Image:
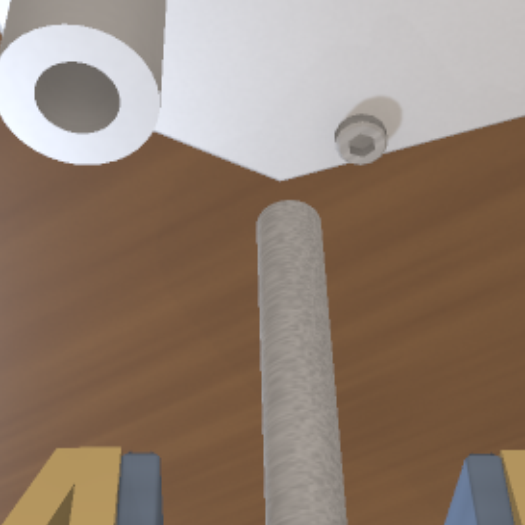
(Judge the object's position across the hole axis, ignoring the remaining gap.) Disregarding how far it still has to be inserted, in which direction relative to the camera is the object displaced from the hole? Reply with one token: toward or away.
away
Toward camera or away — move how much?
8 mm toward the camera.
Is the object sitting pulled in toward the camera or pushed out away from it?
Pushed out away from the camera, 8 mm.
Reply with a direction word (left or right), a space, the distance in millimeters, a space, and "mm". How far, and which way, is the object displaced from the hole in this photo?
right 15 mm
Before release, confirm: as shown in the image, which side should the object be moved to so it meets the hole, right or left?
Left
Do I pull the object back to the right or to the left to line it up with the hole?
left
